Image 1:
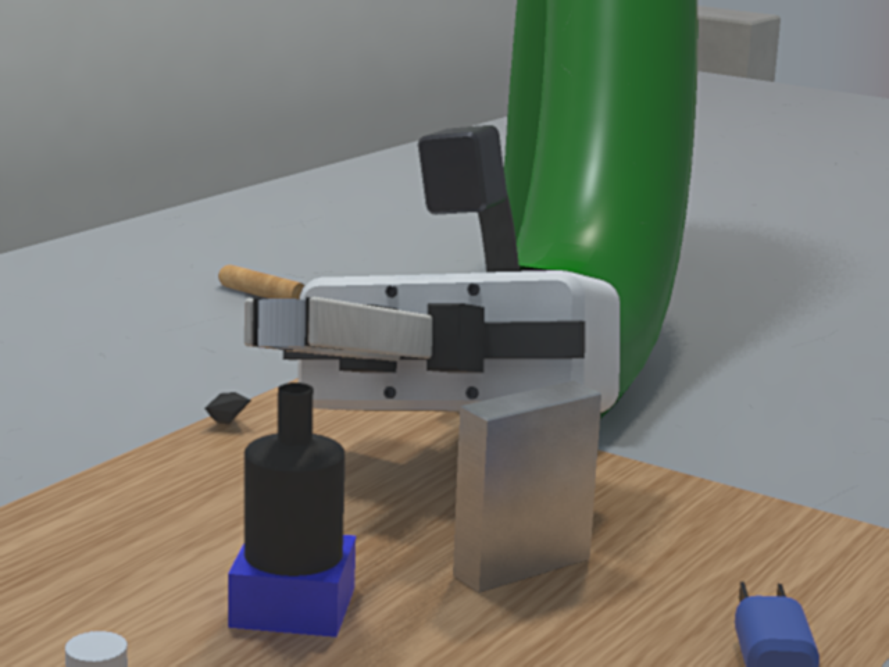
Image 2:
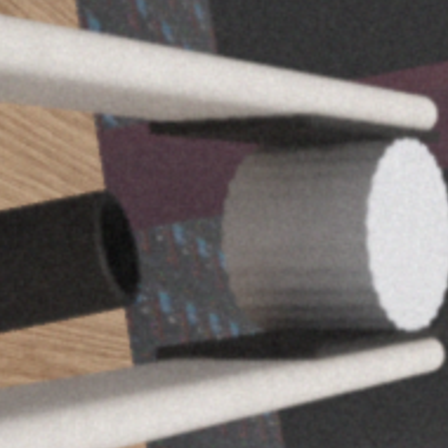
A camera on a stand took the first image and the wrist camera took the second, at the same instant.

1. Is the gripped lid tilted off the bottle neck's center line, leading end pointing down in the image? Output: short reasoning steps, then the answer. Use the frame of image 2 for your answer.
Leading end at (274, 238)
10 mm back along its center line: (367, 235)
If it were straight, that would be at (375, 217)
The difference has a component of 15.8 px down in the image
At about 10.34 px/mm, that's 15.8 / 10.34 = 1.5 mm
Its back end leans asin(1.5 / 10) = 9° that way, so its leading end points up in the image
=> No
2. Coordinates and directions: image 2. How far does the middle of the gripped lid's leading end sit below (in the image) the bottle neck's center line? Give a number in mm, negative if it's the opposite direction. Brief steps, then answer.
Leading end at (274, 238), bottle neck at (119, 247)
Gap along the axis ≈ 14.2 mm
Pushed straight on, it lands at (130, 267)
Its miss has a component of 21.7 px down in the image
Scale that way ≈ 10.38 px/mm
Offset = 21.7 / 10.38 = 2.1 mm
=> 2.1
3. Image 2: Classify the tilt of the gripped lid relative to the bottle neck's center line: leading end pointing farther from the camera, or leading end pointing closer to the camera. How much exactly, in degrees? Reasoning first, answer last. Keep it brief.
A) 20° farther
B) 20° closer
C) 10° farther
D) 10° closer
If it were straight, the gripped lid would be seen about 79° from end-on
It's seen about 59° from end-on
Its back end leans 79 - 59 = 20° closer to the camera, so its leading end points farther from the camera
=> A
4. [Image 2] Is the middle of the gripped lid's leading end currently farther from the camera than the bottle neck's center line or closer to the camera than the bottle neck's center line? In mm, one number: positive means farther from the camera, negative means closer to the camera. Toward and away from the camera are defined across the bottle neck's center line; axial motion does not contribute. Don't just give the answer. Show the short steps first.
Image 2: leading end at (274, 238), bottle neck at (119, 247)
Image 1: leading end at (287, 347), bottle neck at (295, 388)
Let g be the gap along the axis, d the offset away from image 2's camera, and s the offset downward in image 2
s ≈ 2.1 mm
In image 2 it looks 14.1 mm out along the axis: 0.96 g + 0.29 d = 14.1
In image 1 it looks 12.9 mm out along the axis: 0.94 g - 0.32 d + 0.15 s = 12.9
Solving: g = 14.1 mm, d = 2.0 mm
=> 2.0
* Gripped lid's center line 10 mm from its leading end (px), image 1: (288, 315)
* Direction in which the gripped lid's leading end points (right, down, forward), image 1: [-0.01, 1.00, -0.06]
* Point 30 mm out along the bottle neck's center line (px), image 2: (427, 184)
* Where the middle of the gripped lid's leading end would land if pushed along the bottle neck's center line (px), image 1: (286, 389)
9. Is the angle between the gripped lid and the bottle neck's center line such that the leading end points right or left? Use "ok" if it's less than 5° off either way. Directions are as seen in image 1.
ok
